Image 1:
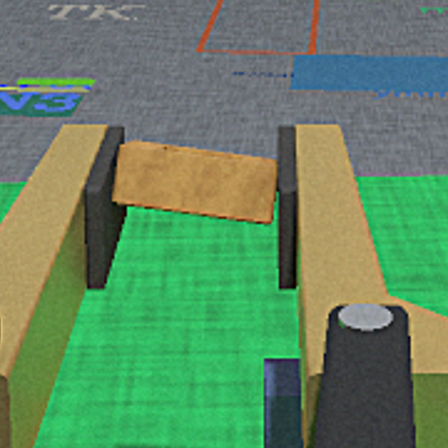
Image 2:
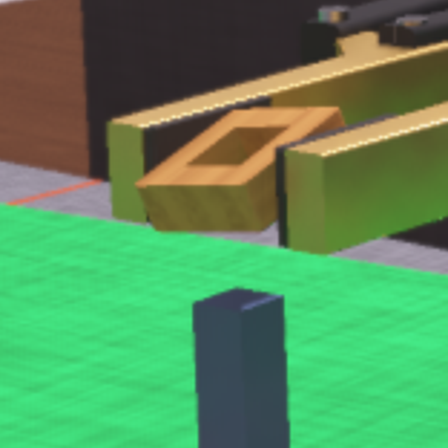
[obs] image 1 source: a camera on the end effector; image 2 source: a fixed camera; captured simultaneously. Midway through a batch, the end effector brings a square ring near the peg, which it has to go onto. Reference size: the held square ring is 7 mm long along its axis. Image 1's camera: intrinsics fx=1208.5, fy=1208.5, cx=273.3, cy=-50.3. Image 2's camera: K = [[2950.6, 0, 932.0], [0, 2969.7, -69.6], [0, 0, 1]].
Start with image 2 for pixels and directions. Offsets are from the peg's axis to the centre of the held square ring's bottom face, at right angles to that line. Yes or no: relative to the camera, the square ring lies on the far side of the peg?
No

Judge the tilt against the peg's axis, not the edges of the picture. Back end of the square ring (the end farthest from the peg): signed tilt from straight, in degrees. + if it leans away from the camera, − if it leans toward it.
-8°

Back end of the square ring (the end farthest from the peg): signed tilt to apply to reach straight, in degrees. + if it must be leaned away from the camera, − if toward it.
8°

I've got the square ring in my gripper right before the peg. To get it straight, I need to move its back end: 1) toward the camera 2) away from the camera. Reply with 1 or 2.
2

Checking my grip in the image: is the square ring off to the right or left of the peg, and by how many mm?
Right, 3.0 mm

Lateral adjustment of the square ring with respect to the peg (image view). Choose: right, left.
Left

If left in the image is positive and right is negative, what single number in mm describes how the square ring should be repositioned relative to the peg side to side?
+3.0 mm

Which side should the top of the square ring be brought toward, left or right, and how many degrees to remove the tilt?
Right, 18°

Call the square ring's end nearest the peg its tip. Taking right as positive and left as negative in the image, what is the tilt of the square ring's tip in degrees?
18°
